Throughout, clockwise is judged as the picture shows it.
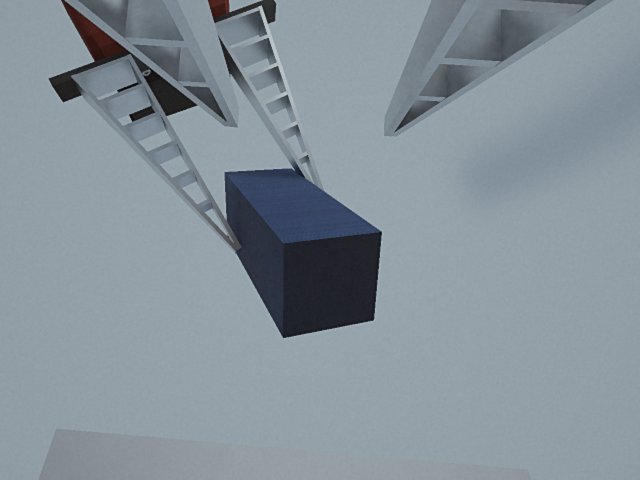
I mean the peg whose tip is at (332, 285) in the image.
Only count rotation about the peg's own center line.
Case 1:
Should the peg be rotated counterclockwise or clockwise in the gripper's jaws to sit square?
Counterclockwise

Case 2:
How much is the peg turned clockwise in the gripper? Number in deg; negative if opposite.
21
